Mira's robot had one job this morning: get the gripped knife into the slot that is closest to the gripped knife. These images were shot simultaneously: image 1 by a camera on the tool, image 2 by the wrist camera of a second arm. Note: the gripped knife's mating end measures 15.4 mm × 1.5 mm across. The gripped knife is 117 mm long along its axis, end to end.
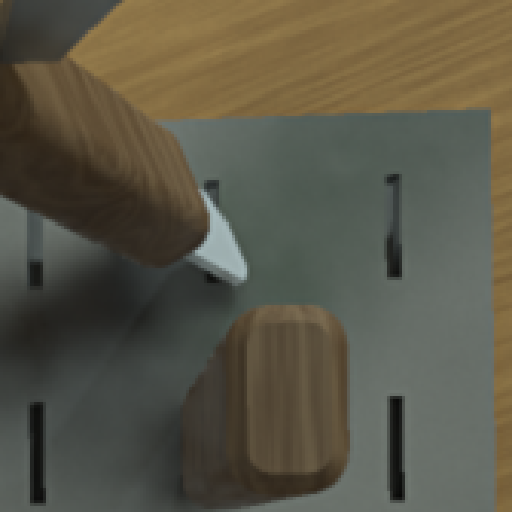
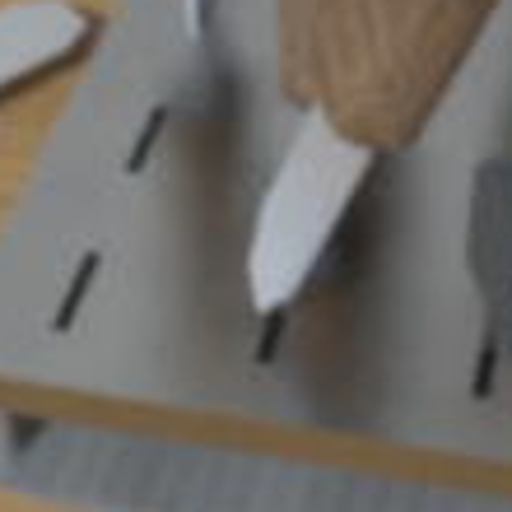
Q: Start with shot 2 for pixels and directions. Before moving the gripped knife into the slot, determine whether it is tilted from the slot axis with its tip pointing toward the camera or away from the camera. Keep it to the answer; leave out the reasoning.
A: Away

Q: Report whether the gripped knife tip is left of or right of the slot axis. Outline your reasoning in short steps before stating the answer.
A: Tip at [256, 288], slot at [276, 321]
Gap along the axis ≈ 2.5 mm
Pushed straight in, it lands at [256, 301]
Its miss has a component of 18.8 px left
Scale that way ≈ 7.52 px/mm
Offset = 18.8 / 7.52 = 2.5 mm
Final answer: Left

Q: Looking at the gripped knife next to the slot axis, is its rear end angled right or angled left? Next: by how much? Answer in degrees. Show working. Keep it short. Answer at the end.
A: Tip at [256, 288]
30 mm back along its center line: [338, 135]
If it were straight, that would be at [251, 107]
The difference has a component of 86.9 px right
At about 8.24 px/mm, that's 86.9 / 8.24 = 10.5 mm
Its rear end leans asin(10.5 / 30) = 20° that way, so its tip points left
Final answer: Right, 20°

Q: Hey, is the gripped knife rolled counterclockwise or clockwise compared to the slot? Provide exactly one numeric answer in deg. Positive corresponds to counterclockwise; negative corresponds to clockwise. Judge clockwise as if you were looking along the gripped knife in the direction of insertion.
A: +23

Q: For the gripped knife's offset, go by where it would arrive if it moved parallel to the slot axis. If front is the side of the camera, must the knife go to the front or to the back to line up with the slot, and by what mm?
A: To the front, 3.9 mm.

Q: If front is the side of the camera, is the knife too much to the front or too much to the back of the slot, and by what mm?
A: Too much to the back, 3.9 mm.
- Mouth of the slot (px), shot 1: [212, 231]
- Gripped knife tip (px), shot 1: [235, 248]
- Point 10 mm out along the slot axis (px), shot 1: [217, 219]
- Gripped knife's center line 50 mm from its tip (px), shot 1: [121, 178]
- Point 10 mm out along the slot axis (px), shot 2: [275, 265]
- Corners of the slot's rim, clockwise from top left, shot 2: [281, 279], [298, 282], [270, 364], [253, 362]
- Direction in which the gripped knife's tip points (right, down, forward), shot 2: [-0.27, 0.64, 0.72]
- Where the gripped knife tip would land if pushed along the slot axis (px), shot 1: [234, 251]

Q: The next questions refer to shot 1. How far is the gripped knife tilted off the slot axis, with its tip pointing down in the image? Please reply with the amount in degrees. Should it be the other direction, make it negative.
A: +1

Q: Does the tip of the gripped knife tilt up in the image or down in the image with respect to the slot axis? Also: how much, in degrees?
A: Down, 1°

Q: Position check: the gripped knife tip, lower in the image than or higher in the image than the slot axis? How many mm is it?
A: Lower, 3.1 mm

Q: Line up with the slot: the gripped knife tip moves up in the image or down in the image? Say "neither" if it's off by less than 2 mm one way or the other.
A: Up
